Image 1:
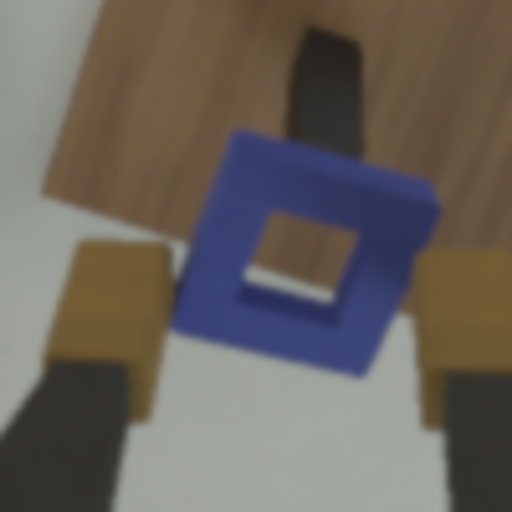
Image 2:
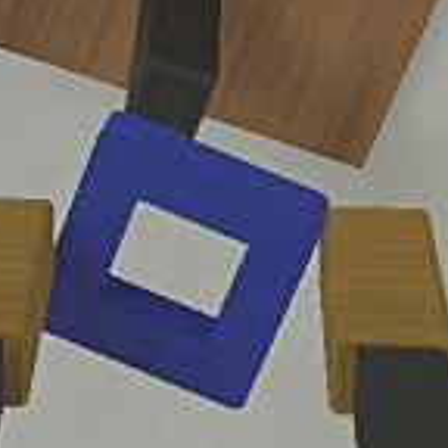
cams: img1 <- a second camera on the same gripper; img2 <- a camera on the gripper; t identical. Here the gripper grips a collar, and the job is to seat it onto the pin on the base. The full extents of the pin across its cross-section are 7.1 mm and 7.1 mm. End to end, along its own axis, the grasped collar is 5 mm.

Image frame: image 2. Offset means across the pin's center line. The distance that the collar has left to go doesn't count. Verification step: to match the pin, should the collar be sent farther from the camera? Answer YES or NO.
NO
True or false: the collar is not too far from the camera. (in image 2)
False
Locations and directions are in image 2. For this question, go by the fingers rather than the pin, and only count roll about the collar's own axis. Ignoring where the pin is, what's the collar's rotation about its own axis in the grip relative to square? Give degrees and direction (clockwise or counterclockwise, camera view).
19.4° clockwise
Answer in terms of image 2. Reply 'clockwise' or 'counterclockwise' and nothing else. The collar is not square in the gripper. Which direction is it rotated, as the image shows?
clockwise
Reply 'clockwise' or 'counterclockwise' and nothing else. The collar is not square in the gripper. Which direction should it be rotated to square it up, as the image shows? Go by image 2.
counterclockwise
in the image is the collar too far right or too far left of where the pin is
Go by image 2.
too far right
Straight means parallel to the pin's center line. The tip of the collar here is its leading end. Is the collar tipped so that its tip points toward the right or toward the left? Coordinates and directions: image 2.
Its tip points toward the right.
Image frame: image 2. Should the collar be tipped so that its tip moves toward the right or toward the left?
Its tip should move toward the left.
